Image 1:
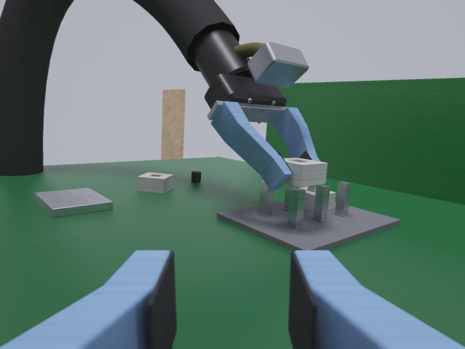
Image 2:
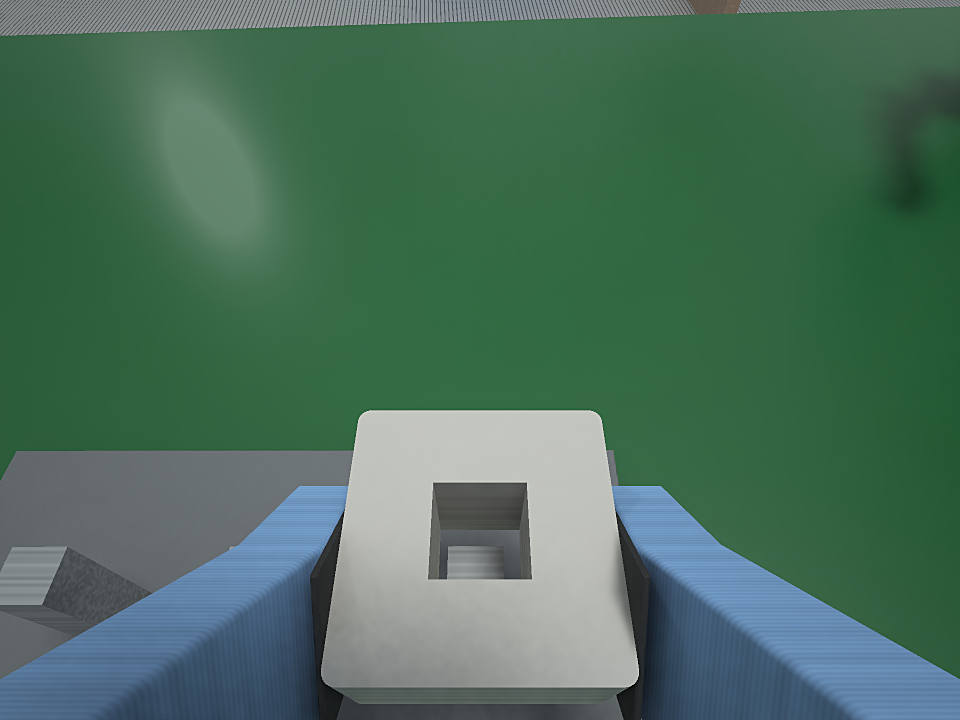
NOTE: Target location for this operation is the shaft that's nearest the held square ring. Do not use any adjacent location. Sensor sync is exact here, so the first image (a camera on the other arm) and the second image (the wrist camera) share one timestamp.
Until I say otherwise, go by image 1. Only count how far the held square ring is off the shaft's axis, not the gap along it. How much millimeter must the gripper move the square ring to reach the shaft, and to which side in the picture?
2 mm to the right
